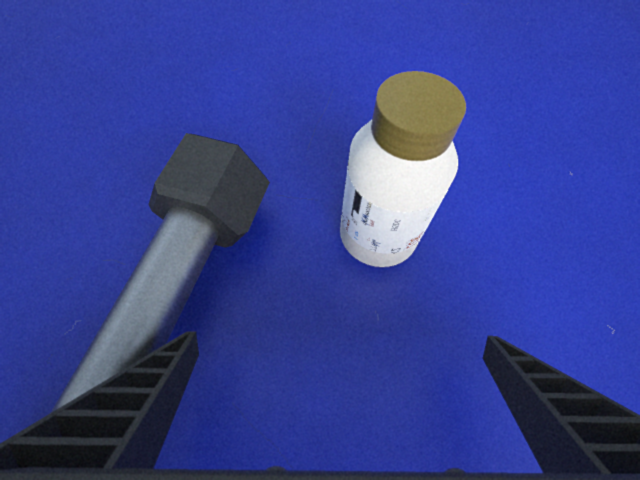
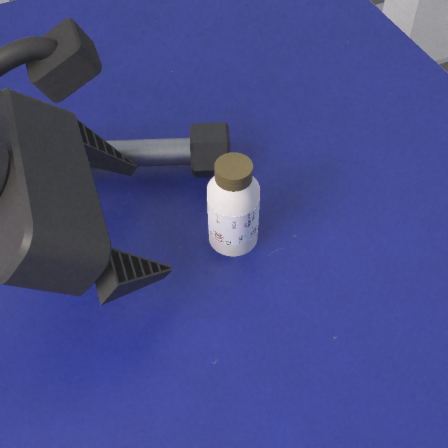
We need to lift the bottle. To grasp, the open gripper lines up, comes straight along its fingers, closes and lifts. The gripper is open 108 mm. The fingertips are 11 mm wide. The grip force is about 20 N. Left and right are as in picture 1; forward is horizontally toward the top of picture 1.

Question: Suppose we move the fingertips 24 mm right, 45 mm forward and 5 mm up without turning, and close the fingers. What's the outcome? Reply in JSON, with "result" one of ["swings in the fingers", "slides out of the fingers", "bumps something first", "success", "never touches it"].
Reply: {"result": "slides out of the fingers"}

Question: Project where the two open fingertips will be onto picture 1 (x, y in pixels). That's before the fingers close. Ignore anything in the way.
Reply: (268, 232) and (523, 236)

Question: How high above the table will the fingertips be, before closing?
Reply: 29 mm

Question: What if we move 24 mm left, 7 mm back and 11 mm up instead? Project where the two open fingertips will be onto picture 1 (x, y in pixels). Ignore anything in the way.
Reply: (113, 357) and (430, 361)

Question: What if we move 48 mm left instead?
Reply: (68, 342) and (358, 346)

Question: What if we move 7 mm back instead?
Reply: (194, 362) and (489, 366)

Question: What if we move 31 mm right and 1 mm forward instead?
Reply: (279, 340) and (564, 344)

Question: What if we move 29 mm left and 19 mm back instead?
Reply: (106, 399) and (415, 403)
